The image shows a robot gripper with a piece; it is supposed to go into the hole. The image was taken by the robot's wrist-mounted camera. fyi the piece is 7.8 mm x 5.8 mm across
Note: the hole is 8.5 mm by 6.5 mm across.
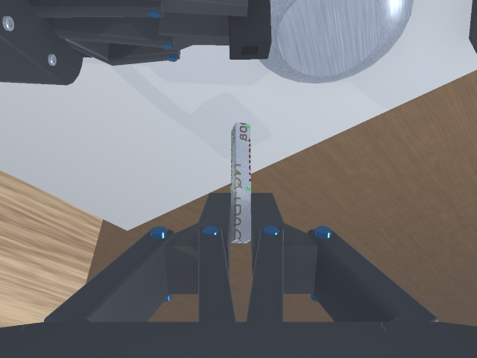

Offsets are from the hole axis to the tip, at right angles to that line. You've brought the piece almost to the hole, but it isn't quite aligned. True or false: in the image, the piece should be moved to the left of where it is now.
False

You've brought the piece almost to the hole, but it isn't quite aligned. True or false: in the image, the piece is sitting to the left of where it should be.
True

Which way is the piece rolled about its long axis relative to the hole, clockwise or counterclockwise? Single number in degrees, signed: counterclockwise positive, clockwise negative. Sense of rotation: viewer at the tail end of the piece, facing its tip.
-15.6

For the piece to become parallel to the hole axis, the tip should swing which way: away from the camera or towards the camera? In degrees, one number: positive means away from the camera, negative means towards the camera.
-15.3

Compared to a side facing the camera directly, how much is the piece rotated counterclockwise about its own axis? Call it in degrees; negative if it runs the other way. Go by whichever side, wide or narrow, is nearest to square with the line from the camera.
-16.2

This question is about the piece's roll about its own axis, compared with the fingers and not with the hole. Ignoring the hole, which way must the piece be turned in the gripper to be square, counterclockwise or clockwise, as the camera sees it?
It must be turned counterclockwise in the gripper.

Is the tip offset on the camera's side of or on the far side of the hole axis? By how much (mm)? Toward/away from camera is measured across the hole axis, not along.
1.0 mm to the far side

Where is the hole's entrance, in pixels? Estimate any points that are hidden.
(249, 50)

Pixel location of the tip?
(240, 127)

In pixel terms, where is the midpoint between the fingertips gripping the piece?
(240, 212)

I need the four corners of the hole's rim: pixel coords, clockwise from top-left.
(241, 46), (258, 46), (257, 54), (241, 55)

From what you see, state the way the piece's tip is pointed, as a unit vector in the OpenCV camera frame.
[0.00, -0.94, 0.33]

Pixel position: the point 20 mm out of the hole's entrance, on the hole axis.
(251, 99)

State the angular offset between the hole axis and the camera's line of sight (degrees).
67.5

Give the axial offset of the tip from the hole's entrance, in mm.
31.0

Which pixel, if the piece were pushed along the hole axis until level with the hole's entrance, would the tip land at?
(238, 52)

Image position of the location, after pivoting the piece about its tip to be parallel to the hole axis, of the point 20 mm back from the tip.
(241, 177)

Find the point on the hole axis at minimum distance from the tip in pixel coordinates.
(251, 126)

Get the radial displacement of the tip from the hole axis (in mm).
4.6
